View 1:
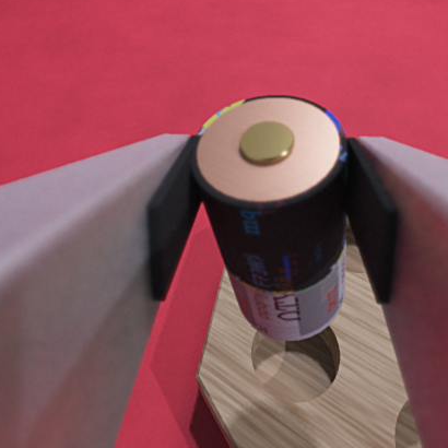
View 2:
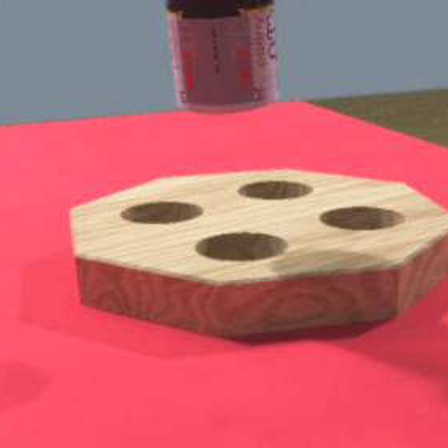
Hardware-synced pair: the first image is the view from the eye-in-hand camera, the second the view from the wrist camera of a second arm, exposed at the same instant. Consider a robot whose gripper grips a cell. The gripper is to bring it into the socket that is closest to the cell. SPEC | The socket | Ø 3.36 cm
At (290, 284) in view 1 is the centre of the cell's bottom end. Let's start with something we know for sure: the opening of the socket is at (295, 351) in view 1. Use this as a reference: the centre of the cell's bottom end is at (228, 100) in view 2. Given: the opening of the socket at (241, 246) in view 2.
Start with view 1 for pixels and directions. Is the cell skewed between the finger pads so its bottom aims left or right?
Right

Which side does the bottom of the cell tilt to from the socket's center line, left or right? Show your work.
Bottom at (290, 284)
50 mm back along its center line: (272, 177)
If it were straight, that would be at (298, 177)
The difference has a component of 25.2 px left
At about 4.43 px/mm, that's 25.2 / 4.43 = 5.7 mm
Its top leans asin(5.7 / 50) = 7° that way, so its bottom points right
Answer: Right
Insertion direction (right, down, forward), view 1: [-0.01, 0.74, 0.67]
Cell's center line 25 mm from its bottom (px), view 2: (221, 18)
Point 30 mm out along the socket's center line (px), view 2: (238, 160)
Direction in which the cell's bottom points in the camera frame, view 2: [0.06, 0.84, 0.55]
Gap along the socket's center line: 50.1 mm
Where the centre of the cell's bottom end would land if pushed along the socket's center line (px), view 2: (234, 248)
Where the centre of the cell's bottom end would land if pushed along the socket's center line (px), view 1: (285, 348)

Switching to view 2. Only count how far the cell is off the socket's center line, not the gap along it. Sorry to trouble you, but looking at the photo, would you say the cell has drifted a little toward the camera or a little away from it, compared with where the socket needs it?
toward

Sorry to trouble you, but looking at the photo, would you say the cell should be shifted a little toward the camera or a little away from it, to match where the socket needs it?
away

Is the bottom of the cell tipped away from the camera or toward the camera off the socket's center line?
Away

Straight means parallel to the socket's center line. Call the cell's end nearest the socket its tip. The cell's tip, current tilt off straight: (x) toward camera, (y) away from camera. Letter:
y

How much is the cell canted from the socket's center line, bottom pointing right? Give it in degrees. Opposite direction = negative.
3

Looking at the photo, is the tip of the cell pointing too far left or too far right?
It's pointing too far right.
